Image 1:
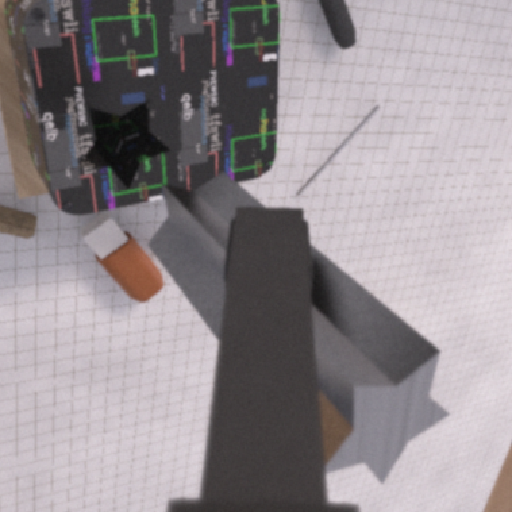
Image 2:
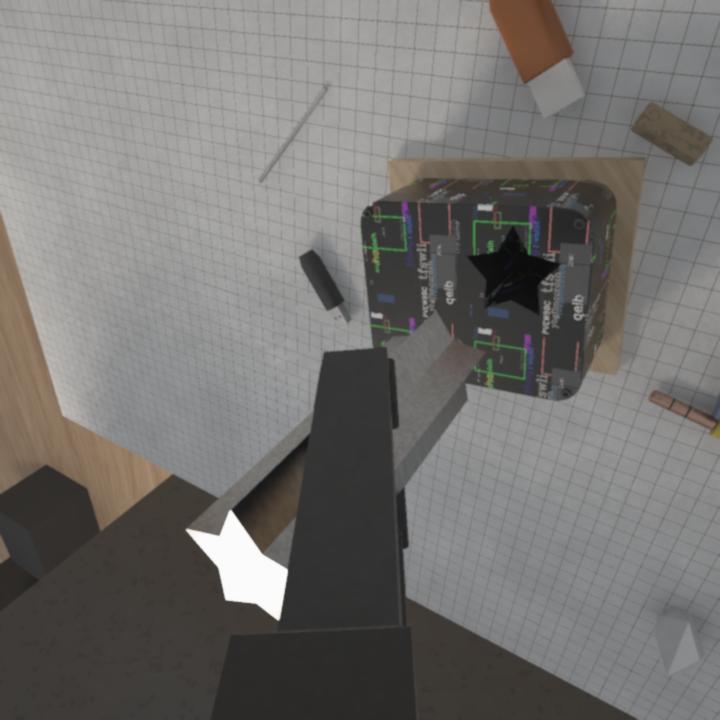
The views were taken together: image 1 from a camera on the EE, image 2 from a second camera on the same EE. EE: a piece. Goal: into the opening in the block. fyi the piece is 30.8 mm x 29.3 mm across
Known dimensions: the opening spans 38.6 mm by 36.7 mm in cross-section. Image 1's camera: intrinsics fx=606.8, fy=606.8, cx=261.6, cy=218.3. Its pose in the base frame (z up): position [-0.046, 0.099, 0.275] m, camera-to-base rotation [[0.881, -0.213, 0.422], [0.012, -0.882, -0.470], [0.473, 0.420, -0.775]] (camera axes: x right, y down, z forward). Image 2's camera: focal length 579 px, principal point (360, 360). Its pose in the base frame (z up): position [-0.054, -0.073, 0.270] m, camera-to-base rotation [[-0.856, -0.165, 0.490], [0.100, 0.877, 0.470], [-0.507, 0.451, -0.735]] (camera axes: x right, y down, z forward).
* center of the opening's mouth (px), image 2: (511, 274)
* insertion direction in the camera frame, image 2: [0.51, -0.45, 0.73]
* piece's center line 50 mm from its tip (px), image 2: (355, 450)
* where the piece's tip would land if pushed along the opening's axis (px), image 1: (123, 140)
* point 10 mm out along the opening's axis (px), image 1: (131, 152)
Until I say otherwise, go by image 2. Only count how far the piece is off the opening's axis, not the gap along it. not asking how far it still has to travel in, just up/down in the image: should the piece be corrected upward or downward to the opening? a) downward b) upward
b
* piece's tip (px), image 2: (438, 358)
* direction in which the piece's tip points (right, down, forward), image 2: [0.51, -0.46, 0.73]
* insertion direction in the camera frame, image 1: [-0.47, -0.42, 0.77]
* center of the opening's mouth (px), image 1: (123, 143)
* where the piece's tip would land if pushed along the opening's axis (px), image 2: (511, 277)
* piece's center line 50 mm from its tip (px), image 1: (278, 305)
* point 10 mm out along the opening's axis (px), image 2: (503, 283)
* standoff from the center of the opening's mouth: 72.4 mm
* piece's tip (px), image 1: (195, 218)
